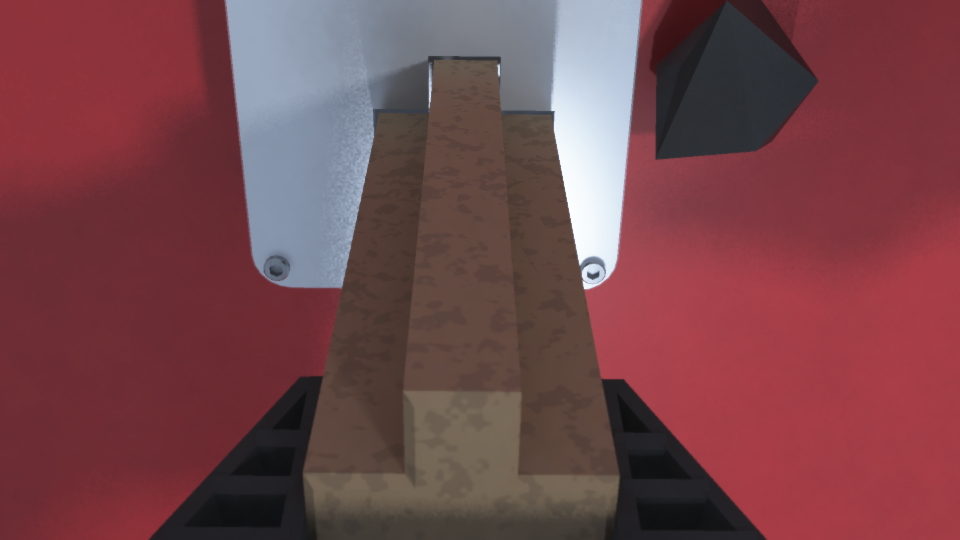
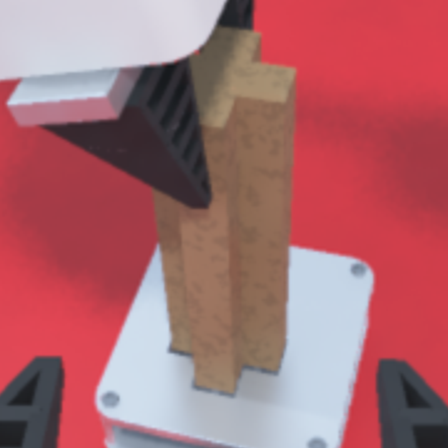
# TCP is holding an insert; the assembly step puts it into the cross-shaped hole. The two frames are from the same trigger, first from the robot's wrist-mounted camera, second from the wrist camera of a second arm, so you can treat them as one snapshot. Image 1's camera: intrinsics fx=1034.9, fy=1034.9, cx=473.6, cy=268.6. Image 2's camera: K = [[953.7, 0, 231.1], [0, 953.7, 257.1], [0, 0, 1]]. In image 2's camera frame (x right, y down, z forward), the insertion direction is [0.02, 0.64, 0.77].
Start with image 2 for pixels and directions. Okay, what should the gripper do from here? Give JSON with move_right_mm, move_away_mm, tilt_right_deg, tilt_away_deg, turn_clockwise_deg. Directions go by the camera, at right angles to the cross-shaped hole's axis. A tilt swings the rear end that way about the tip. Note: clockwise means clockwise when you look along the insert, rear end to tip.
{"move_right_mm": -0.6, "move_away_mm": 0.4, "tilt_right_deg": 0, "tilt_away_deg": 0, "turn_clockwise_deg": 0}
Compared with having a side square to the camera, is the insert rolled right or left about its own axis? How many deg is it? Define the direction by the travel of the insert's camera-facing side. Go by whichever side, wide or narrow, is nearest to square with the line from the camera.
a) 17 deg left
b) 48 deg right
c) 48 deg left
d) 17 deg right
a
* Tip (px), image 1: x=464, y=140
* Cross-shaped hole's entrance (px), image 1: x=463, y=143
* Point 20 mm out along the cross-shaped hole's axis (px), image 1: x=463, y=184
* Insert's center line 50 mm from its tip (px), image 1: x=463, y=259
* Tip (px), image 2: x=229, y=346
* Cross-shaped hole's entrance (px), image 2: x=227, y=345
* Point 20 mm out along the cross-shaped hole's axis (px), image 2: x=225, y=307
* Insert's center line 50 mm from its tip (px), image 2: x=225, y=243
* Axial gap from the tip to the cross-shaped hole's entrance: 0 mm
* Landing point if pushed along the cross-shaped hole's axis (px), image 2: x=229, y=346
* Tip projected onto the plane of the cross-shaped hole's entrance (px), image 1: x=464, y=139
